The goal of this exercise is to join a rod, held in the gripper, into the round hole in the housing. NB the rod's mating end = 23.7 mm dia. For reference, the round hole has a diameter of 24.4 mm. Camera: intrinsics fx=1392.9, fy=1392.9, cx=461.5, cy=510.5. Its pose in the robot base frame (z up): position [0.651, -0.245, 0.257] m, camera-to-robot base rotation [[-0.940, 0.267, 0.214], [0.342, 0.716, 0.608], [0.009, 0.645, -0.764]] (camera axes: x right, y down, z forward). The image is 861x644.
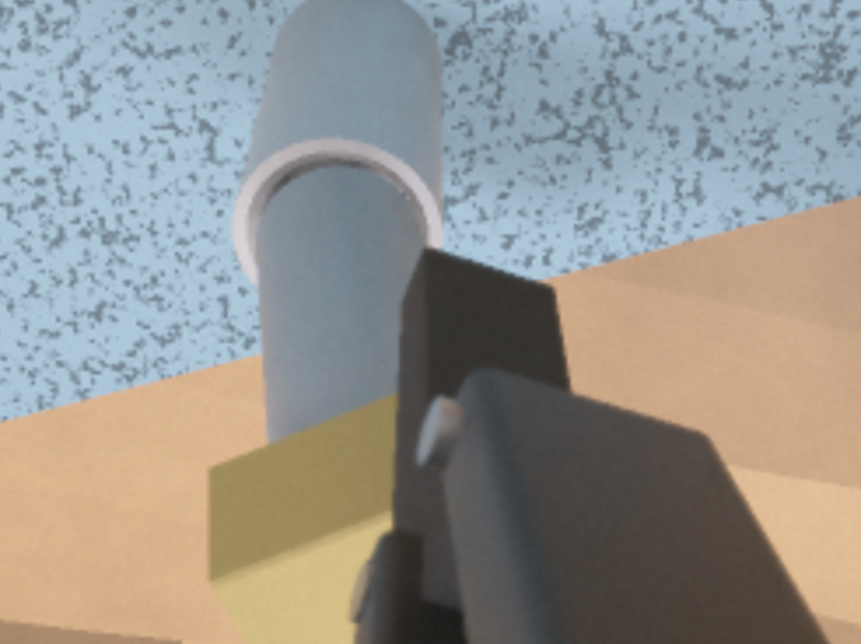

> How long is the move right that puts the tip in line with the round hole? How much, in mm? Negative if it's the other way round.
-0.1
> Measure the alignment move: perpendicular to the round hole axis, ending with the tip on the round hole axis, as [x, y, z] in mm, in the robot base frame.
[4.1, 7.0, 0.0]
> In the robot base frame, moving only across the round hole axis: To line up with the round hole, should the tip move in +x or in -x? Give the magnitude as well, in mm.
+x, 4.1 mm
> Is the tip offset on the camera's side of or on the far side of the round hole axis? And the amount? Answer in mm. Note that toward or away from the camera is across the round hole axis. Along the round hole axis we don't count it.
Camera's side, 8.1 mm
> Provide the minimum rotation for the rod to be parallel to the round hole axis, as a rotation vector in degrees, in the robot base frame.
[-2, 9, 0]
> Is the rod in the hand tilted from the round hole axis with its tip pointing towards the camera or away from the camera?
Away
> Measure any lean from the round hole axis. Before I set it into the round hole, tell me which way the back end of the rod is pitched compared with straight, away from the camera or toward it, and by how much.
Toward the camera by 6°
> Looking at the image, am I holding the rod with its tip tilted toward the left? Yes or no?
Yes
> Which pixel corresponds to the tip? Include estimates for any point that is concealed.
[338, 240]
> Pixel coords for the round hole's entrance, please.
[337, 236]
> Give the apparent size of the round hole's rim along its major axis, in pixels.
158 px
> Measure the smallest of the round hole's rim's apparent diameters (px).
138 px
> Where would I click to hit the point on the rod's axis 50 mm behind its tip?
[370, 423]
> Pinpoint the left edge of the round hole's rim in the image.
[259, 225]
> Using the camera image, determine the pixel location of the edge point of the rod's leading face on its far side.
[331, 302]
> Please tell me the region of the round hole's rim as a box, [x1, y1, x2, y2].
[259, 164, 416, 303]
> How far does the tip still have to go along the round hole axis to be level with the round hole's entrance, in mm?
15.5 mm
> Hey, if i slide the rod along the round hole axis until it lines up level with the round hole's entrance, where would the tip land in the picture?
[344, 189]
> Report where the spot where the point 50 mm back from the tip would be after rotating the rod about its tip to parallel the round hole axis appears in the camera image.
[312, 454]
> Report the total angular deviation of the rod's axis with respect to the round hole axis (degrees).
9°
